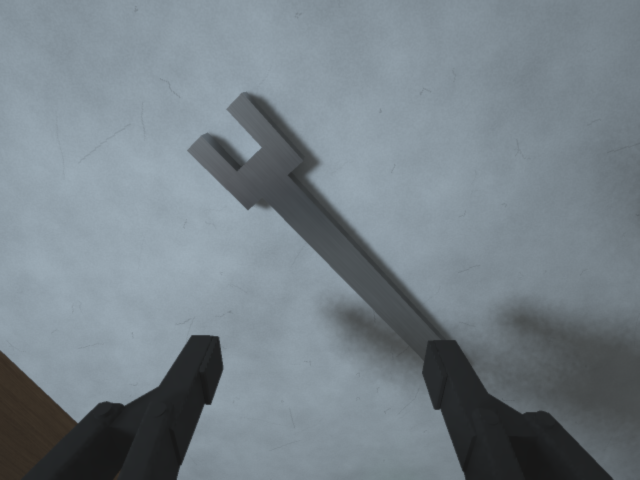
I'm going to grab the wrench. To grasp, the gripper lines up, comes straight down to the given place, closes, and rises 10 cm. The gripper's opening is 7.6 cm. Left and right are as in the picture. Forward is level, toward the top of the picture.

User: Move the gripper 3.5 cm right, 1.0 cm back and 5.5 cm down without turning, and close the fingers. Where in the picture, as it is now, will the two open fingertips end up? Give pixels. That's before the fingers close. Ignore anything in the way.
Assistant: (317, 292) and (460, 294)

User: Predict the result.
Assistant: It's held firmly, and lifts cleanly.
